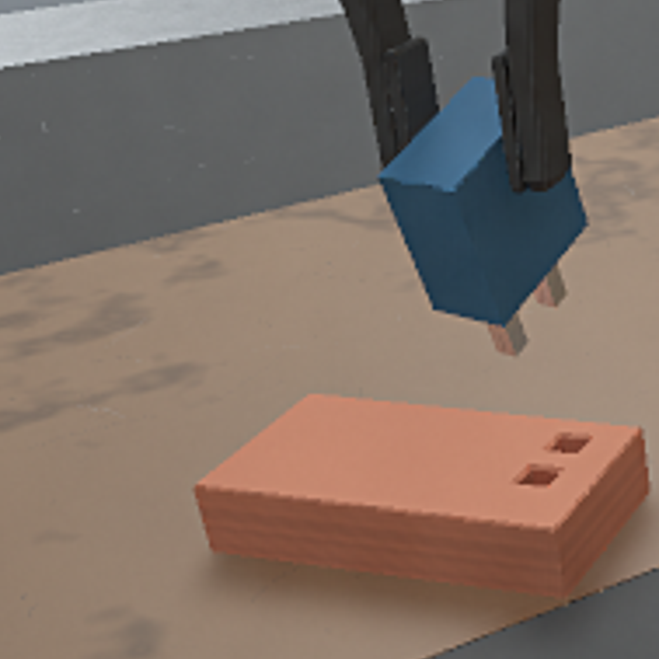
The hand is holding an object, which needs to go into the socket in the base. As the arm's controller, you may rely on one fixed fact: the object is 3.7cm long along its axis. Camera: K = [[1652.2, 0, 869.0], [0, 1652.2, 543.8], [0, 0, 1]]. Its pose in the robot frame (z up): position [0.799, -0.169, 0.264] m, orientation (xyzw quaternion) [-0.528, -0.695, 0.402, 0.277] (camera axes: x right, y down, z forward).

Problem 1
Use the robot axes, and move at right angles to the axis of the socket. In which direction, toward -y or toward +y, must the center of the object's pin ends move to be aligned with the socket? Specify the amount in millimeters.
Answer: -y, 4.6 mm

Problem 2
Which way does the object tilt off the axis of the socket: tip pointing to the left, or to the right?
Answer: Right

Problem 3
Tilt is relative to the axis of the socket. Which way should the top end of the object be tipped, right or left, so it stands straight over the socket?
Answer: It should be tipped right.

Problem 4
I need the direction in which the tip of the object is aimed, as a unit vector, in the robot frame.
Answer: [-0.32, -0.01, -0.95]

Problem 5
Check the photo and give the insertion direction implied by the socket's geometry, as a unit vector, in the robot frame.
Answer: [0.00, 0.00, -1.00]

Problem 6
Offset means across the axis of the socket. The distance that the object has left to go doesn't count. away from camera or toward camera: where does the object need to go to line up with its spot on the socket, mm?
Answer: away from camera, 8.9 mm

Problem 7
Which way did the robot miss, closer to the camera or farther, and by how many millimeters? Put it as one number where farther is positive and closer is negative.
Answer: -8.9 mm

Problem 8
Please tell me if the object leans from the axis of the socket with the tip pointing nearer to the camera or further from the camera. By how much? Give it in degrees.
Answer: Further, 16 degrees

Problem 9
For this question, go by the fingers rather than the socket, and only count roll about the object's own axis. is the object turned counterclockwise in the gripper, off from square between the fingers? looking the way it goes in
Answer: no

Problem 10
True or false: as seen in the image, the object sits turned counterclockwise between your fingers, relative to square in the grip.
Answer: False

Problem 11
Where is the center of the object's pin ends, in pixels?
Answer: (533, 322)

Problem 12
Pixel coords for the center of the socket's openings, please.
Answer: (553, 458)

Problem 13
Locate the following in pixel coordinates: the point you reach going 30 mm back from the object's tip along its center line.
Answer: (477, 169)

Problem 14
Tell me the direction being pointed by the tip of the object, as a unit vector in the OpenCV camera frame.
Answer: [0.12, 0.64, 0.76]

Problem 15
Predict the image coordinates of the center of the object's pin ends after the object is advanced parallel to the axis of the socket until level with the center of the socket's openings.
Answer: (558, 482)
